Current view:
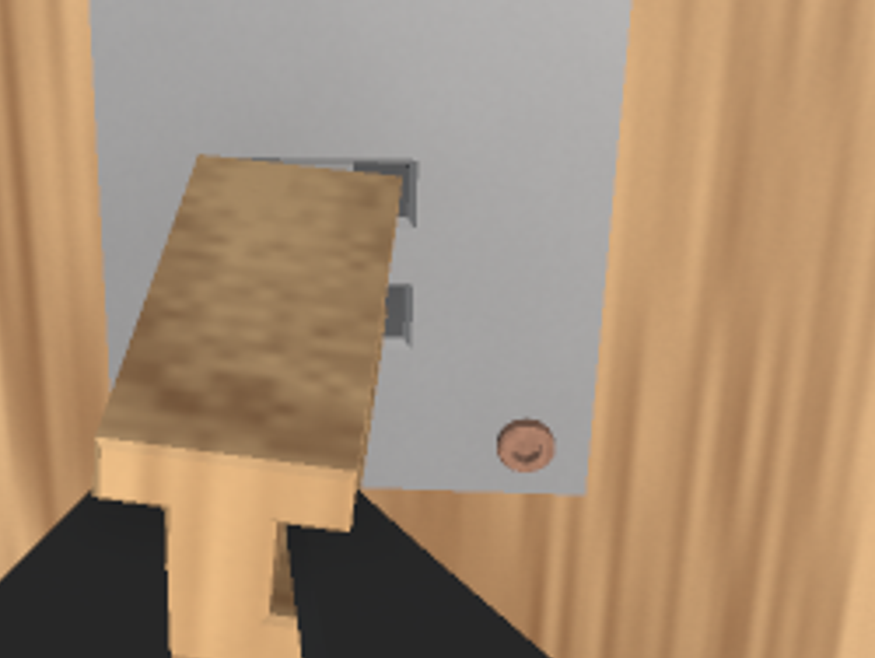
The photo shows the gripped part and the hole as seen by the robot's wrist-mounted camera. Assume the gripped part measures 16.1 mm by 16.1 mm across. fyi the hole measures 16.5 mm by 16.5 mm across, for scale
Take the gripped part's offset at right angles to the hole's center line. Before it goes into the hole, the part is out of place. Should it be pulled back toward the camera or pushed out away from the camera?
Pushed out
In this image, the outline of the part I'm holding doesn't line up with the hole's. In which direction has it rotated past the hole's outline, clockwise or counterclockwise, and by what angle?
Clockwise, 4°.
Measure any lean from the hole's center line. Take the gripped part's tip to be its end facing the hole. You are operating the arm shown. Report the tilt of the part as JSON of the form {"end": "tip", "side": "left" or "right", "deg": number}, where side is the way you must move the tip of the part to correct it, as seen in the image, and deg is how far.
{"end": "tip", "side": "left", "deg": 4}
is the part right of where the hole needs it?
no
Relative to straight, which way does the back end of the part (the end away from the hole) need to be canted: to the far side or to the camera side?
Far side
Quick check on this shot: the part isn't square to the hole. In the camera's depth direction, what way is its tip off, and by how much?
Away from the camera, 2°
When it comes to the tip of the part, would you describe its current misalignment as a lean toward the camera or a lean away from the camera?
Away
